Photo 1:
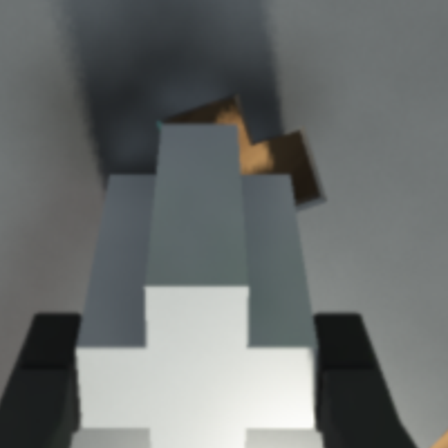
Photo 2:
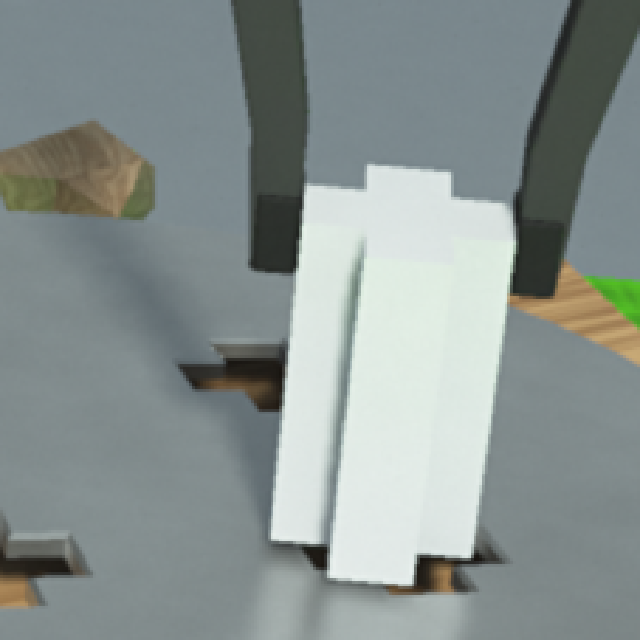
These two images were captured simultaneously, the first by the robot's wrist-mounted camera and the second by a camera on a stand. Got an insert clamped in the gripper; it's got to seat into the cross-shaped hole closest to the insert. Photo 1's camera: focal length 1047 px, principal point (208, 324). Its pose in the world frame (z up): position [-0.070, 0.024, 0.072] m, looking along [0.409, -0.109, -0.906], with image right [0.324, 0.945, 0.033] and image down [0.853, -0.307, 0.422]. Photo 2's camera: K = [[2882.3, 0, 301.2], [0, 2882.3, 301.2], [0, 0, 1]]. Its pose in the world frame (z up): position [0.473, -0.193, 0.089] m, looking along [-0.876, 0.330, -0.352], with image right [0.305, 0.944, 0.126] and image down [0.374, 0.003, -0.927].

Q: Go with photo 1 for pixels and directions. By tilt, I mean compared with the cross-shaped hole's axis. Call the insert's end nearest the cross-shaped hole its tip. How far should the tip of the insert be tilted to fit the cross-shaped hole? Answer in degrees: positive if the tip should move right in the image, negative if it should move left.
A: -3°
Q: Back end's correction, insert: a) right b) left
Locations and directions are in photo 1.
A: a
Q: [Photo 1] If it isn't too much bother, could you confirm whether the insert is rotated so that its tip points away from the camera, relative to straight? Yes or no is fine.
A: No
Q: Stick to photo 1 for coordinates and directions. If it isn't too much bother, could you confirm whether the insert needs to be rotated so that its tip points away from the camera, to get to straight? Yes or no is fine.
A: Yes
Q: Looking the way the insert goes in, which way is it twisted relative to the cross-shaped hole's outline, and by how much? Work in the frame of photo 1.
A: Clockwise, 19°
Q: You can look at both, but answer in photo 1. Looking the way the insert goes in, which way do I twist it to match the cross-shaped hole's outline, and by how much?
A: Counterclockwise, 19°
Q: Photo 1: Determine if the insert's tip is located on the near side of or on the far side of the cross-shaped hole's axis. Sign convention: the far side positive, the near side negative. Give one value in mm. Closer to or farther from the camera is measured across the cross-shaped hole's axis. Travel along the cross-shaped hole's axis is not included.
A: 1
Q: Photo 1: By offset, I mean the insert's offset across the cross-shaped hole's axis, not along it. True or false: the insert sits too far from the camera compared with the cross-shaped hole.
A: True
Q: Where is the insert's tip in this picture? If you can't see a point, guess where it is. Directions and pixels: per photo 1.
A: (200, 208)
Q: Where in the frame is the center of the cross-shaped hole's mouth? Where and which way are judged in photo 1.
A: (227, 194)
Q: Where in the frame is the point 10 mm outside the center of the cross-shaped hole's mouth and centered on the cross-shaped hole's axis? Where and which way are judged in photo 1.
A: (229, 208)
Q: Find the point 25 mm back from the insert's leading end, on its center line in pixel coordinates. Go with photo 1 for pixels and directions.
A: (199, 262)
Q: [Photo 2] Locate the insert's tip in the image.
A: (371, 526)
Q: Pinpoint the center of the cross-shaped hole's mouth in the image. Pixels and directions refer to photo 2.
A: (399, 545)
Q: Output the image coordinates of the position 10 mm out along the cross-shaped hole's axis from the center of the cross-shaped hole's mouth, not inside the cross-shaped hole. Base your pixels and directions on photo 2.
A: (406, 498)
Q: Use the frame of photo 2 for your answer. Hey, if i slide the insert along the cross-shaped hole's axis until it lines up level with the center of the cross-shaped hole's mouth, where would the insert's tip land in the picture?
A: (368, 545)
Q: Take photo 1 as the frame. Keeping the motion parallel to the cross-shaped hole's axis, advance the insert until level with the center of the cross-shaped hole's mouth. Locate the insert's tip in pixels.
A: (199, 202)
